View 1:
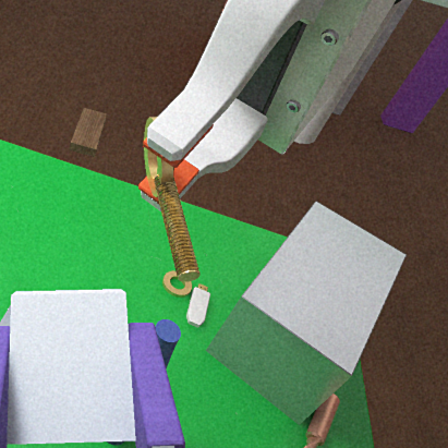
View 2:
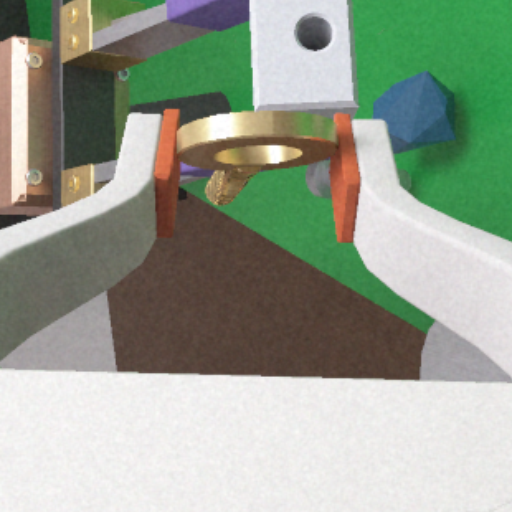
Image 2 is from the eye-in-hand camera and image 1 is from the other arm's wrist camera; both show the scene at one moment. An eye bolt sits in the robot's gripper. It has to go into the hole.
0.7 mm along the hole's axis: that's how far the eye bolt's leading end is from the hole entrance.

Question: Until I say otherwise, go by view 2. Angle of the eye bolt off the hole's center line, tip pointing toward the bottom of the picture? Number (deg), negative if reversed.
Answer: +4.6

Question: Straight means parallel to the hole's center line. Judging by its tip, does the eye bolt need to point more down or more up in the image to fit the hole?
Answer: up

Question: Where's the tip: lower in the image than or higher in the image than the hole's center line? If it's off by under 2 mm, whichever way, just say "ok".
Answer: lower

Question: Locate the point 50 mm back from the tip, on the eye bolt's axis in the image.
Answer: [270, 126]

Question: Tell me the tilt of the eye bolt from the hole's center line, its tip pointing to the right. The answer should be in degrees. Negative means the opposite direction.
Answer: -11.5

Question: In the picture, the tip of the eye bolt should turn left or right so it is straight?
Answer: right

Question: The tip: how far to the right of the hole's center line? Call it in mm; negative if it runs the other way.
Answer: -18.8

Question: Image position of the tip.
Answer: [220, 191]

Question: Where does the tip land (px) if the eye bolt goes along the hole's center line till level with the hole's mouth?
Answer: [220, 191]

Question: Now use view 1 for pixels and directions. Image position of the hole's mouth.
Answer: [68, 300]

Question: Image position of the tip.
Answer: [189, 277]

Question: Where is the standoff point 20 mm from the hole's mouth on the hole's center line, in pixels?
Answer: [66, 233]

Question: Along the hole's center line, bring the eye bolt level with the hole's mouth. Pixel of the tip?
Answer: [189, 279]

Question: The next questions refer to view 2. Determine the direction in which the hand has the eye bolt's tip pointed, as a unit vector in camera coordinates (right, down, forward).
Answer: [-0.16, 0.24, 0.96]

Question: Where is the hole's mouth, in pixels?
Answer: [315, 32]

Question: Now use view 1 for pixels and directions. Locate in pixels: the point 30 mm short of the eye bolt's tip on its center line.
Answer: [164, 182]

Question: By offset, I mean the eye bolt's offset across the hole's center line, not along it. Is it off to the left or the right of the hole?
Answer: right

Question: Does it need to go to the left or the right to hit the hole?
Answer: left
